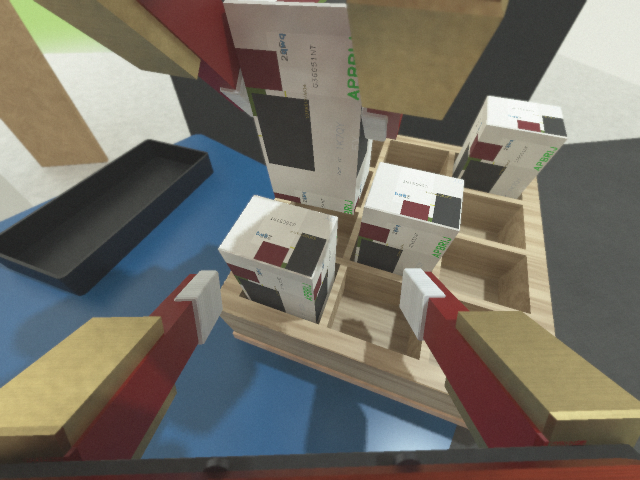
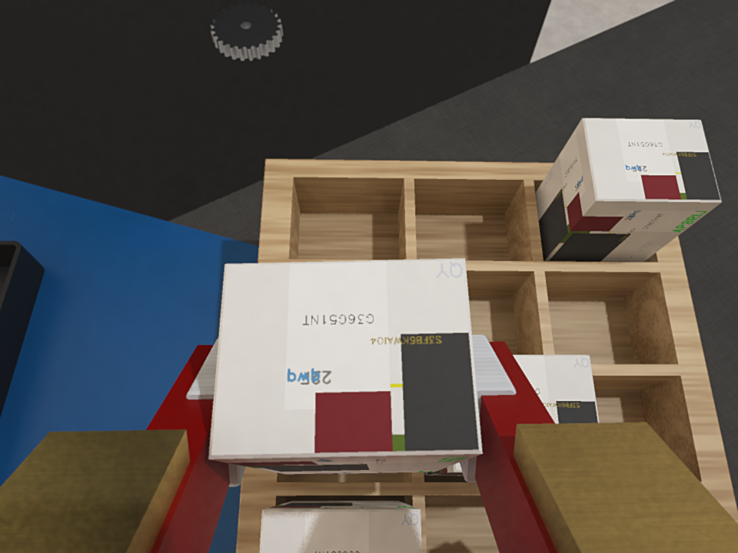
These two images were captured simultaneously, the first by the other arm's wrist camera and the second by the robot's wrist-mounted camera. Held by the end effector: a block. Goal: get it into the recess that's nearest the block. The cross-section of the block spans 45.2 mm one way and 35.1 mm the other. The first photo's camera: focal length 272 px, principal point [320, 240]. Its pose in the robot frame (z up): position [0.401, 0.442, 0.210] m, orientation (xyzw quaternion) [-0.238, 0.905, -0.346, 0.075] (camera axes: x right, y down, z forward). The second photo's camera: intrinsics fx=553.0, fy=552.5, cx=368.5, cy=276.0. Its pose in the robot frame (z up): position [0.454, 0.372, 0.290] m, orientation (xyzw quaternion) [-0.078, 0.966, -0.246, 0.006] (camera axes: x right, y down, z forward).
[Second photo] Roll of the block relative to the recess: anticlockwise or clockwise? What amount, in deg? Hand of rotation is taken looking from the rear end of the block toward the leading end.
Anticlockwise, 1°

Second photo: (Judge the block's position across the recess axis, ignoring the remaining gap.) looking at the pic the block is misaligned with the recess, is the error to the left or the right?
to the right

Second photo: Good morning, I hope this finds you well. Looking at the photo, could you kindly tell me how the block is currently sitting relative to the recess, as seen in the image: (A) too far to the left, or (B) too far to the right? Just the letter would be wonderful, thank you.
B

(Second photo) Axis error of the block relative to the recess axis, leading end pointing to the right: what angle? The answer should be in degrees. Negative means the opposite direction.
3

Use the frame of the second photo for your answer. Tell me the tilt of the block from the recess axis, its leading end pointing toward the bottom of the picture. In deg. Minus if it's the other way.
1

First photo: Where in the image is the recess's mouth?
[316, 224]

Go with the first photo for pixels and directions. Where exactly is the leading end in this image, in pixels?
[323, 185]

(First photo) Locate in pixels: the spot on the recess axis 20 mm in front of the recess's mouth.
[315, 205]

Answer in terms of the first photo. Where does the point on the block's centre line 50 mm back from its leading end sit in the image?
[318, 97]

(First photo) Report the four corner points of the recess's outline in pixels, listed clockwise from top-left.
[294, 195], [359, 212], [342, 258], [271, 237]

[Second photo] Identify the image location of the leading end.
[360, 415]

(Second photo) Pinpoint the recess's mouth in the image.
[345, 426]

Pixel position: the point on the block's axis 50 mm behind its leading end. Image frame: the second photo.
[353, 387]

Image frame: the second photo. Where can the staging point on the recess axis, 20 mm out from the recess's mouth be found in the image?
[344, 421]

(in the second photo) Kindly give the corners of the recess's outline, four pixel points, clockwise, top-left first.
[282, 374], [409, 374], [412, 482], [276, 482]

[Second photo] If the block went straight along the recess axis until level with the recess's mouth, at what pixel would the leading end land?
[359, 427]

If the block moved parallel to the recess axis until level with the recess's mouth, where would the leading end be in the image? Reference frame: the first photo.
[323, 226]
